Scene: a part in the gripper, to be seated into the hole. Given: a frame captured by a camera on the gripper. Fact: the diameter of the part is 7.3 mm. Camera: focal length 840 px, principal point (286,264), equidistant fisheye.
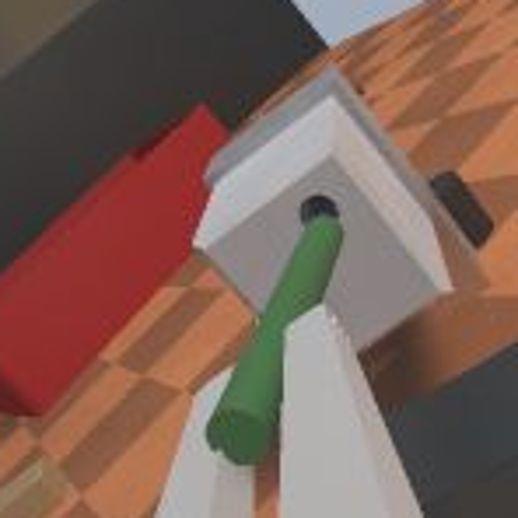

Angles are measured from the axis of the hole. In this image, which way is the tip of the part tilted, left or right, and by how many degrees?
Right, 8 degrees

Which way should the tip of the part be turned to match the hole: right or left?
Left

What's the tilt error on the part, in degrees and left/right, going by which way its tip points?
8° right

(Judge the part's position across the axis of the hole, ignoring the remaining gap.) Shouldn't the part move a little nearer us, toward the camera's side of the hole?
Yes

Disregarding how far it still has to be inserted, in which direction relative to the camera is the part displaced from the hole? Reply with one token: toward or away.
away

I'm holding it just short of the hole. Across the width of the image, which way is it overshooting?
To the right.

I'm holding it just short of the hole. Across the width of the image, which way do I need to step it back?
To the left.
